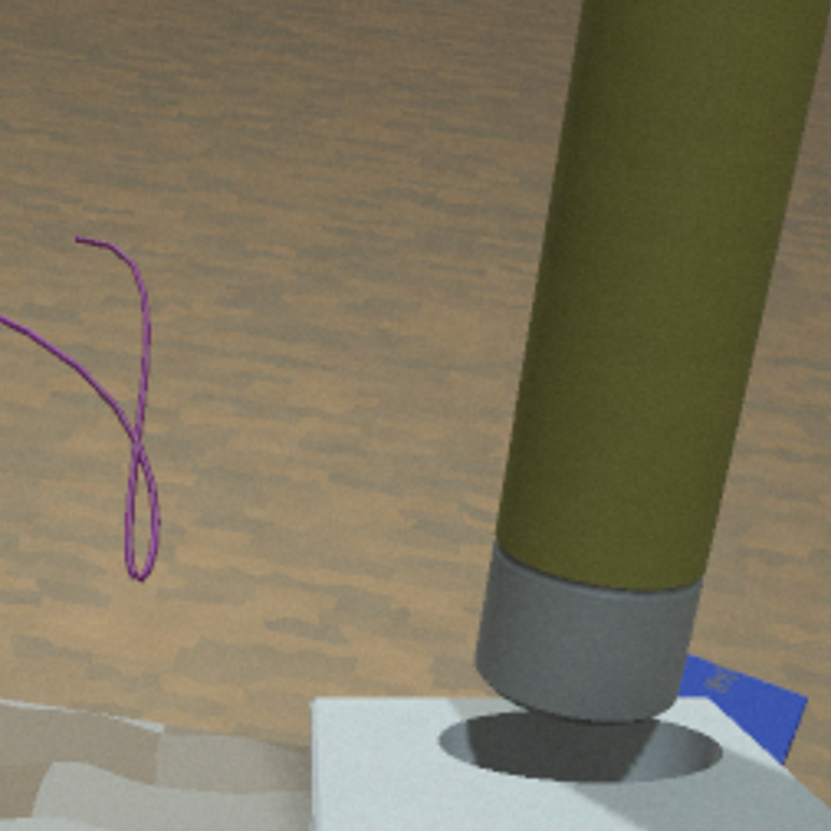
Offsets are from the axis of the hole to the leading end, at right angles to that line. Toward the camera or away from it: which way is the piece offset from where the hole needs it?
Away
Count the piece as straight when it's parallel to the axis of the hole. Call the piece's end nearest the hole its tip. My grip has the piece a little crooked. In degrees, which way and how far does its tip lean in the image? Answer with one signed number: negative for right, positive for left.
8.2°
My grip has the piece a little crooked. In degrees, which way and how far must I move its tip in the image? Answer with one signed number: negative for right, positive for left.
-8.2°
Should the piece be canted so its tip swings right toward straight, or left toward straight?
Right
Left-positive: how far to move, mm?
-0.6 mm
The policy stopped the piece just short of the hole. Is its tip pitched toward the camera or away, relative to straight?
Its tip is pitched away from the camera.
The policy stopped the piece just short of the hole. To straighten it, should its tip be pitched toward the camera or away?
Its tip should be pitched toward the camera.
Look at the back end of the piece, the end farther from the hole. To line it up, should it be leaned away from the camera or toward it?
Away
